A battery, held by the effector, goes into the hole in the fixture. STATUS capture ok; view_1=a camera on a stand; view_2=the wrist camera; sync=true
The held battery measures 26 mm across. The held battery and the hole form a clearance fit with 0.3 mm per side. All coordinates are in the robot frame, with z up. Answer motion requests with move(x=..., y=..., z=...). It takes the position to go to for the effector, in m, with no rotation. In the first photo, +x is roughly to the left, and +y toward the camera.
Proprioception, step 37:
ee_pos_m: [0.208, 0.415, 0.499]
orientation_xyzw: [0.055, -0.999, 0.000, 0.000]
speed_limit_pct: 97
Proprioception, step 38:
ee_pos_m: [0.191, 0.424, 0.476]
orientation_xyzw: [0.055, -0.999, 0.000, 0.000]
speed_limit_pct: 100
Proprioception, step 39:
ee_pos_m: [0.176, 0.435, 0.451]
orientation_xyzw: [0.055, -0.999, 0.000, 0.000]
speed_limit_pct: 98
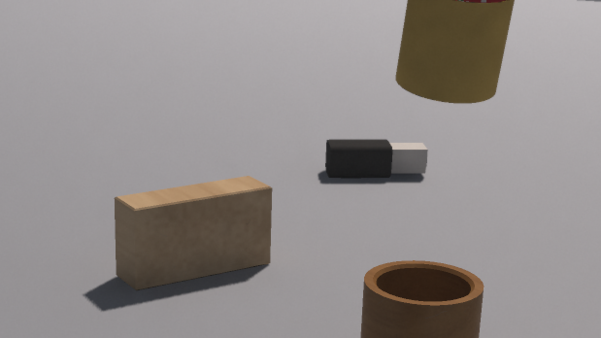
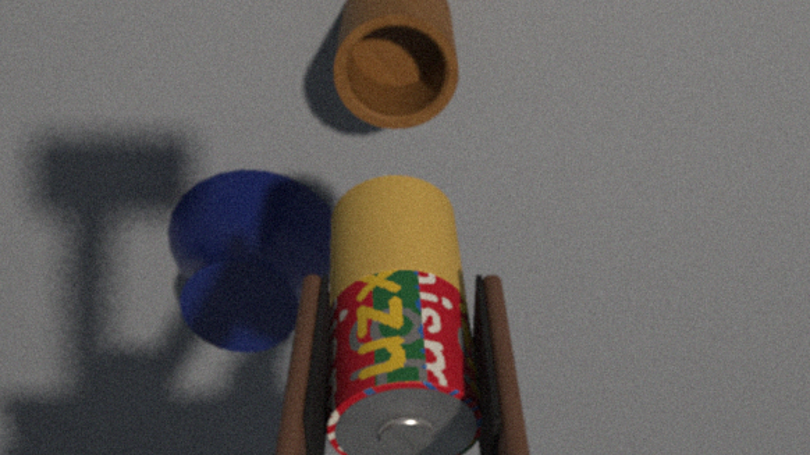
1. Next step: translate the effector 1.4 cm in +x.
move(x=0.190, y=0.435, z=0.451)
